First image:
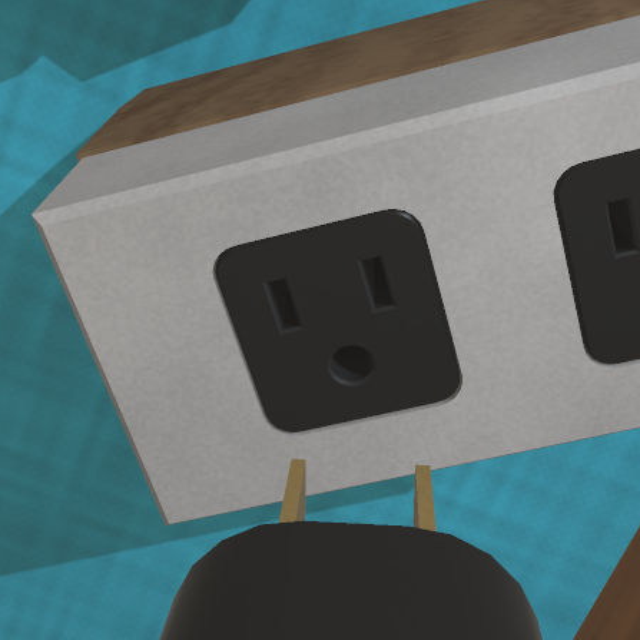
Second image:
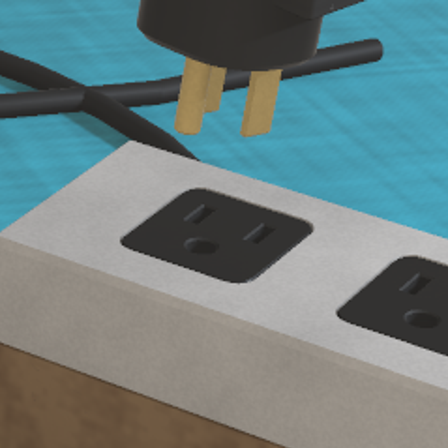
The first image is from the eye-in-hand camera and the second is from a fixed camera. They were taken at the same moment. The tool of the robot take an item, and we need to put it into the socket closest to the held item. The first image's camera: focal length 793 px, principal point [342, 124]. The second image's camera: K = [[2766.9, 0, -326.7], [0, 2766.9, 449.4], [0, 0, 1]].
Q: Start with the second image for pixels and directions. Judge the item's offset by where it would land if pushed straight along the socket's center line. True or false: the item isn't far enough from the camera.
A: True

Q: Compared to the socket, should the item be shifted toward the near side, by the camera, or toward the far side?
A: Toward the far side, 7.6 mm.

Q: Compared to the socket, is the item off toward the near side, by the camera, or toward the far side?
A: Toward the near side, 7.6 mm.

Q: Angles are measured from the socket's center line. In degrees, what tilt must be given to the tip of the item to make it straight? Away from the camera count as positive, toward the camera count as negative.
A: +8°

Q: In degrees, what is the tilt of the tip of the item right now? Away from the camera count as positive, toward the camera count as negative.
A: -8°

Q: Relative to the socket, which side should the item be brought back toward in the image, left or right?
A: Right

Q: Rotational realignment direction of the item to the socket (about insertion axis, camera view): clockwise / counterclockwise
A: counterclockwise

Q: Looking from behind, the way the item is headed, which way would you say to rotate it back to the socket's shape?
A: Counterclockwise.

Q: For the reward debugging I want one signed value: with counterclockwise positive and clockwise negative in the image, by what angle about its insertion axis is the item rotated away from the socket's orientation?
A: -16°

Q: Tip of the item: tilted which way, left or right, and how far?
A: 4° to the left
